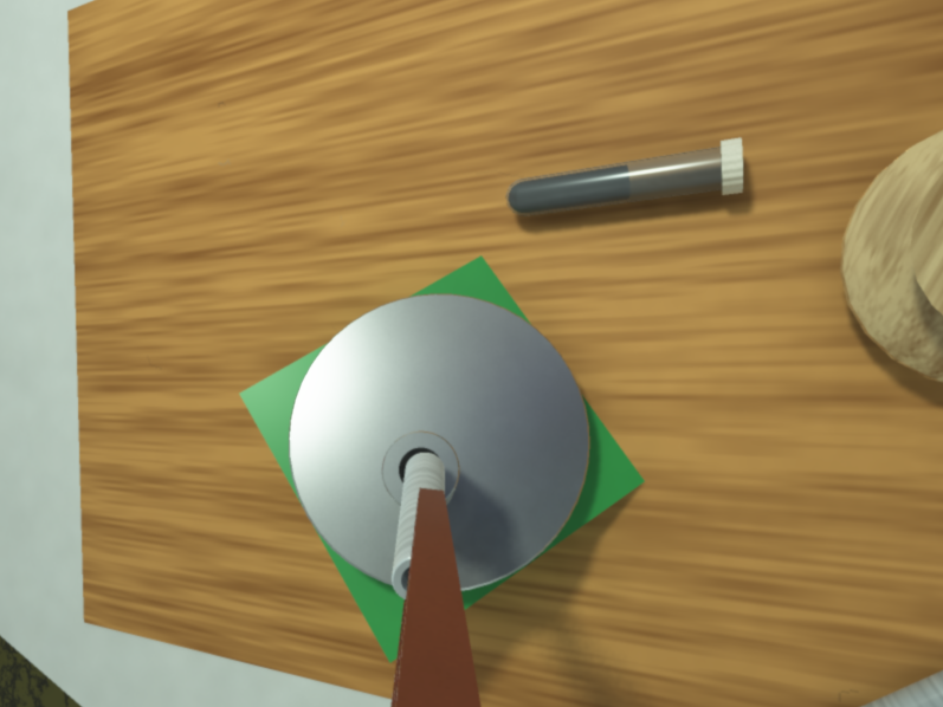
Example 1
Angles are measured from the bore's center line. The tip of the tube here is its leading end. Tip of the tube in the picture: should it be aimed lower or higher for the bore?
lower
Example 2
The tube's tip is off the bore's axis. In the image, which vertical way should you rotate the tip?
Down
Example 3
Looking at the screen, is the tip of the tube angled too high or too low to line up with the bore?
Too high
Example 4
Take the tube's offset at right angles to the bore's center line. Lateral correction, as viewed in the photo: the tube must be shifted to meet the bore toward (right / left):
Left
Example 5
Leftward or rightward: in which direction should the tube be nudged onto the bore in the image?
Leftward
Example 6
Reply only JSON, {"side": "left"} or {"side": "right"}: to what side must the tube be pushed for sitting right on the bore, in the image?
{"side": "left"}
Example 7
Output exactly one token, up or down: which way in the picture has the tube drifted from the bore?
down
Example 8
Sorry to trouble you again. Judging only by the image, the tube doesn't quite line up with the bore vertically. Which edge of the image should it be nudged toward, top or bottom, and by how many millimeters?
Top, 0.9 mm
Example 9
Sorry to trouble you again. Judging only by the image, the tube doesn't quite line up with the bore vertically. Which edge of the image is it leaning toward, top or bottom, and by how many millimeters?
Bottom, 0.9 mm
